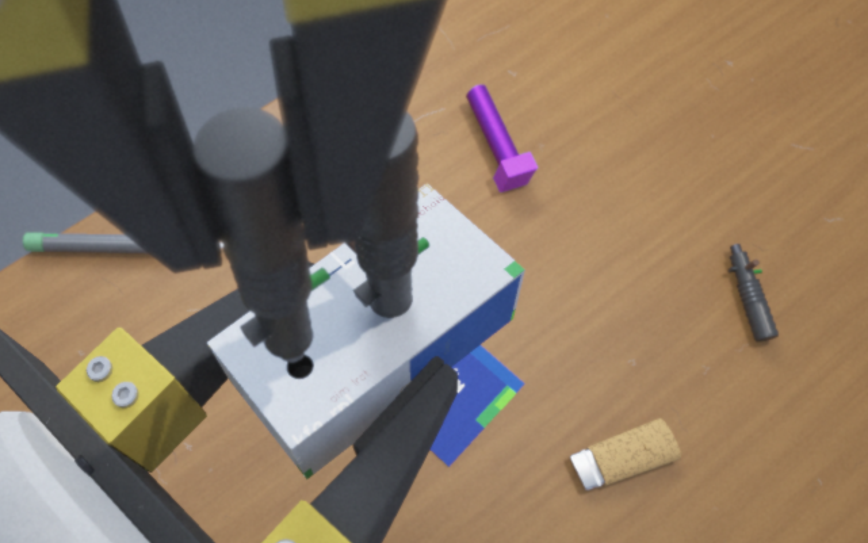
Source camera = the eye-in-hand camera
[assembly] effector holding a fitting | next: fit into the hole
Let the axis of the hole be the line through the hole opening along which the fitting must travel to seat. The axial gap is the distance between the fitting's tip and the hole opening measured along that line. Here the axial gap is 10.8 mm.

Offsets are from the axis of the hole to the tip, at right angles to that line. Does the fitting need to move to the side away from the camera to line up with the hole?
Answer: Yes
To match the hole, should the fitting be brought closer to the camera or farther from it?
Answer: Farther
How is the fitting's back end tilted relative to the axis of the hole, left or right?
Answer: Right
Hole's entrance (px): [300, 366]
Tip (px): [291, 350]
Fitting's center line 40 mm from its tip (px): [252, 193]
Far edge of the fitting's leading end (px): [287, 338]
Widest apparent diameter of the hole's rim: 28 px
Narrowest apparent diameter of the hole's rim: 25 px
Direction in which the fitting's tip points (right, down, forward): [0.10, 0.44, 0.89]
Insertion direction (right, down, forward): [0.15, 0.43, 0.89]
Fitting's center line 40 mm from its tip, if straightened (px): [234, 197]
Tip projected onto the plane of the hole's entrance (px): [301, 376]
